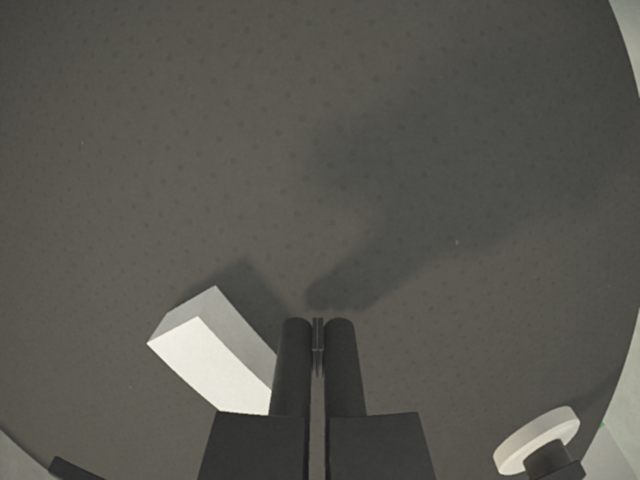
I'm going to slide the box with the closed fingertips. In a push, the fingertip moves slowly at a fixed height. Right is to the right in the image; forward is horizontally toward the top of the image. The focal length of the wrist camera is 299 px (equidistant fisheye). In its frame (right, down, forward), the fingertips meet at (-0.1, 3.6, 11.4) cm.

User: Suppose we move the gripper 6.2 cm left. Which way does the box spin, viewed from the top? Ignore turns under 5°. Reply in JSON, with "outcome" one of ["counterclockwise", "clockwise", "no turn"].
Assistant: {"outcome": "counterclockwise"}

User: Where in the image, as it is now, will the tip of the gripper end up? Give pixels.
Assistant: (174, 324)

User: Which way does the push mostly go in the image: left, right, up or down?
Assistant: left

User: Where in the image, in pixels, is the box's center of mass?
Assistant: (230, 367)

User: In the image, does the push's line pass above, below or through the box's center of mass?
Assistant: Above it

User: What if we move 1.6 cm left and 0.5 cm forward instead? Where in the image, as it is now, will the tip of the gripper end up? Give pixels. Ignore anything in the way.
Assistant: (276, 321)
